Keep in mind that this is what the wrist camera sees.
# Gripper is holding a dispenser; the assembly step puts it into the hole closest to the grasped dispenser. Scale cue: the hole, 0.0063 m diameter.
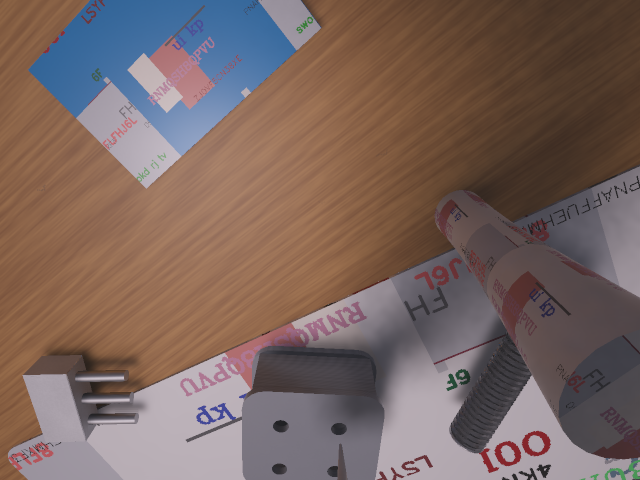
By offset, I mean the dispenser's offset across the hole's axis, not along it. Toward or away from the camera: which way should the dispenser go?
Away from the camera
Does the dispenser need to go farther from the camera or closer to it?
Farther from the camera, by 2.9 mm.
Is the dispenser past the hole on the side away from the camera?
No
